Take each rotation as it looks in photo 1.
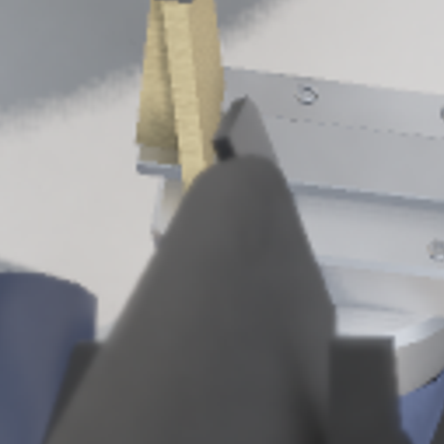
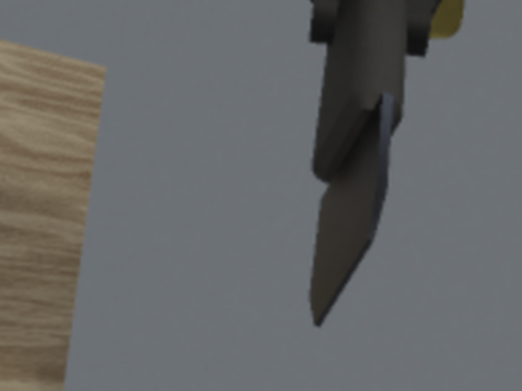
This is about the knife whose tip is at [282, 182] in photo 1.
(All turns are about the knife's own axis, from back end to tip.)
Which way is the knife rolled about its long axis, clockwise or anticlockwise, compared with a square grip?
Anticlockwise
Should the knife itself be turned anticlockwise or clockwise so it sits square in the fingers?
Clockwise
